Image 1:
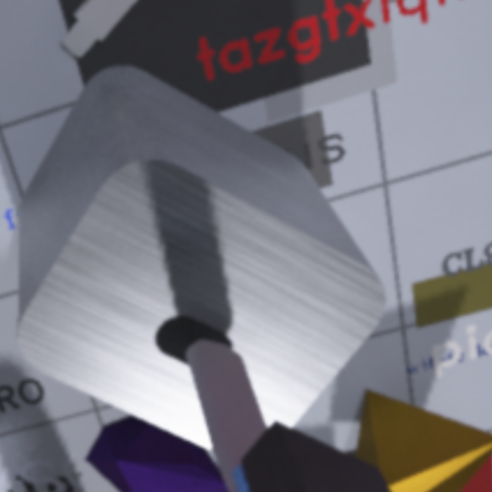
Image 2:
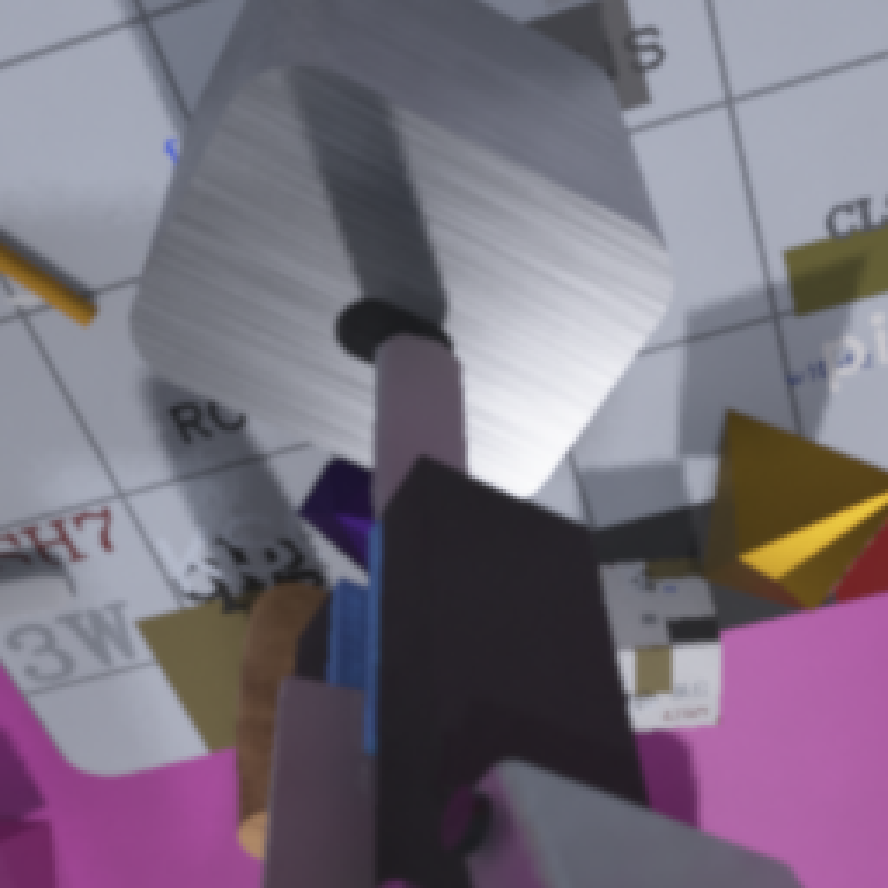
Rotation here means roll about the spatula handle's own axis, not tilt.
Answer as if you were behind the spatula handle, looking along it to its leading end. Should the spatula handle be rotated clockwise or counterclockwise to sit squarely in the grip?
clockwise
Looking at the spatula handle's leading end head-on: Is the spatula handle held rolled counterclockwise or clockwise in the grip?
clockwise
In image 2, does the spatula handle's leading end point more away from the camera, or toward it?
away
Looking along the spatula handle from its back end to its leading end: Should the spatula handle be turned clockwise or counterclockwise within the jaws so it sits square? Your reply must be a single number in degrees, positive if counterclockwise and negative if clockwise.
-13
